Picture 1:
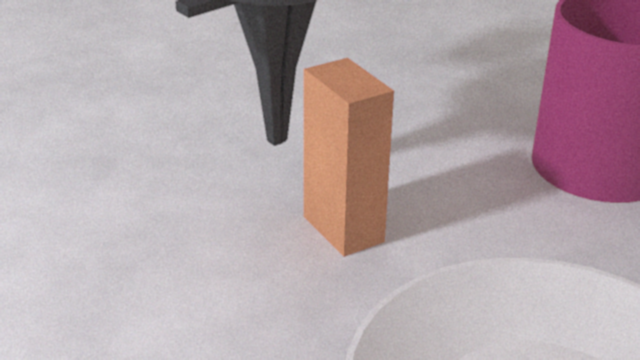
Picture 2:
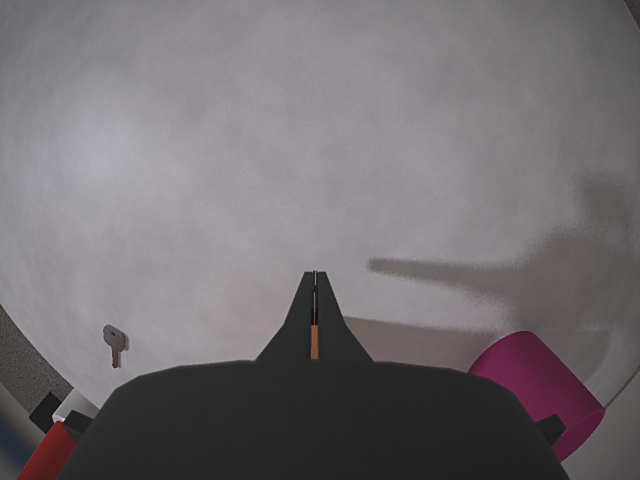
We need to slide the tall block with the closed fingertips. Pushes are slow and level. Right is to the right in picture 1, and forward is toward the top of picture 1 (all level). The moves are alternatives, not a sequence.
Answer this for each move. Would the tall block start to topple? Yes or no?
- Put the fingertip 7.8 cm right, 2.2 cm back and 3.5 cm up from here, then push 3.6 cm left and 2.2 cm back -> Yes
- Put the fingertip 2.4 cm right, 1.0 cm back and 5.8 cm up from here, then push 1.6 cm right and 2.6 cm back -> Yes
